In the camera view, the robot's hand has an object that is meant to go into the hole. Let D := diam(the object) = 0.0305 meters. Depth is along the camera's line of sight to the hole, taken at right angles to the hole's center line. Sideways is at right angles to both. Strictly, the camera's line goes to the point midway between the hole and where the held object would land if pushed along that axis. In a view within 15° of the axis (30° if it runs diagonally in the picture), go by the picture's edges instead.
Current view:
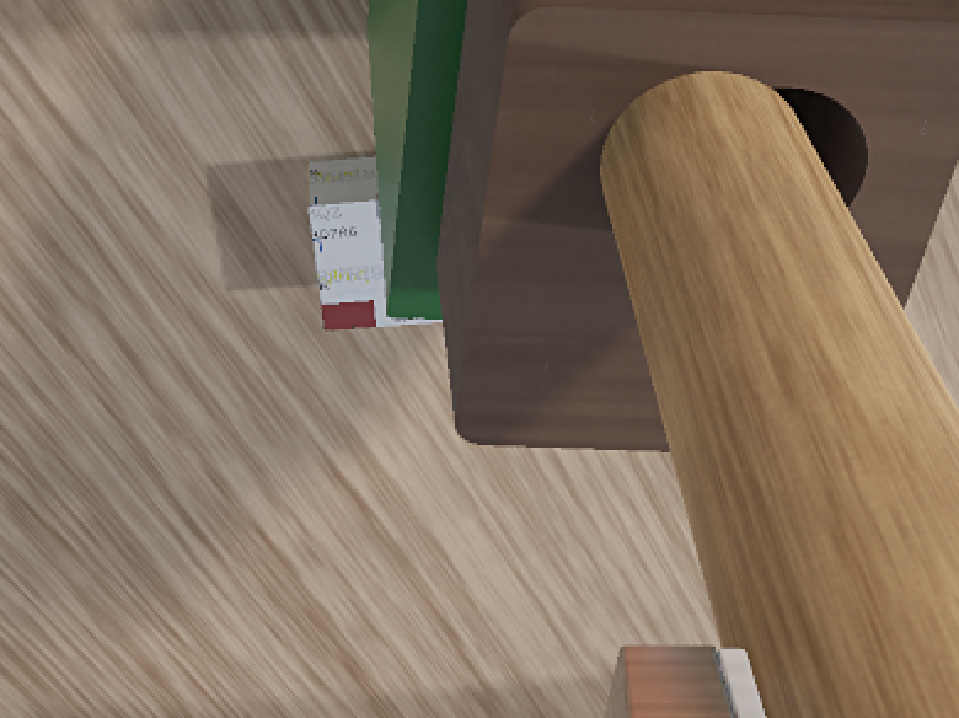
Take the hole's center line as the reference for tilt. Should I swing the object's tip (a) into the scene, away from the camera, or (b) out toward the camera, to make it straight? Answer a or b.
b

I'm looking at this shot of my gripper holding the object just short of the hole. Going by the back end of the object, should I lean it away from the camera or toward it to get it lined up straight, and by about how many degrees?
Away from the camera, 7°

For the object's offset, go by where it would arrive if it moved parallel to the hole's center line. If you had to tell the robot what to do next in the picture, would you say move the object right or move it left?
I'd say move it right.

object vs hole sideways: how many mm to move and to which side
8 mm, right

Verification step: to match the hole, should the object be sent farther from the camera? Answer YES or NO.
YES

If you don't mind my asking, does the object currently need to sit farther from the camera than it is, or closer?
farther

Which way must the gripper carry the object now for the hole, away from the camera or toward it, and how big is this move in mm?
Away from the camera, 8 mm.
